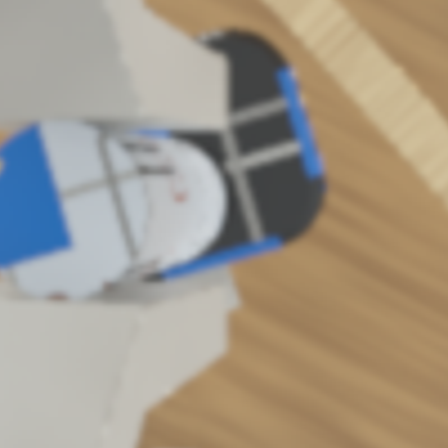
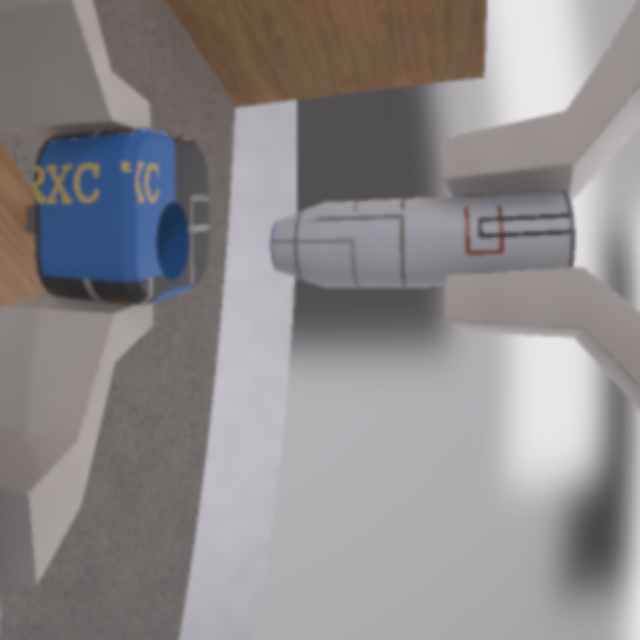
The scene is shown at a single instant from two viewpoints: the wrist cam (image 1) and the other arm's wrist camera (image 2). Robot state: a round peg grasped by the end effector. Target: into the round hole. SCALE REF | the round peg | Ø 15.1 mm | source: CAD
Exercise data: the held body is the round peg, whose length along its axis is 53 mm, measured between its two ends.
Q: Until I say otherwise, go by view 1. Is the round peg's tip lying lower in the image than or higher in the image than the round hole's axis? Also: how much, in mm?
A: lower, 0.1 mm

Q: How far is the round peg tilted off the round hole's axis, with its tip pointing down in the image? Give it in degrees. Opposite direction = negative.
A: 1

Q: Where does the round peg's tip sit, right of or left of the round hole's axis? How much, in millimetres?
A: right, 2.2 mm

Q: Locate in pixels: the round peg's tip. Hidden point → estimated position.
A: [175, 200]

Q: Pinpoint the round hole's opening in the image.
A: [180, 195]

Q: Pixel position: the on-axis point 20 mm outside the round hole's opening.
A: [159, 199]

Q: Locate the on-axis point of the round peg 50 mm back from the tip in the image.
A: [68, 209]

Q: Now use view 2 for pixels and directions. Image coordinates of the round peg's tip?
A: [277, 245]

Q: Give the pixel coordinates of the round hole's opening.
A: [173, 241]

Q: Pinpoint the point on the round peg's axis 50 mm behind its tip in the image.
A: [550, 237]

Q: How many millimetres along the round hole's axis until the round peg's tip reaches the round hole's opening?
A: 20.4 mm

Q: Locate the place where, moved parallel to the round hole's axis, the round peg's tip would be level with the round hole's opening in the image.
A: [178, 243]

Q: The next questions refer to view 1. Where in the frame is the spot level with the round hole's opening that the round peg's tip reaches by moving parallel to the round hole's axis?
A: [195, 196]

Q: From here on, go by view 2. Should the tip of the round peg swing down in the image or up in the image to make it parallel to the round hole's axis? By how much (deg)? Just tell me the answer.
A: up, 1 degree
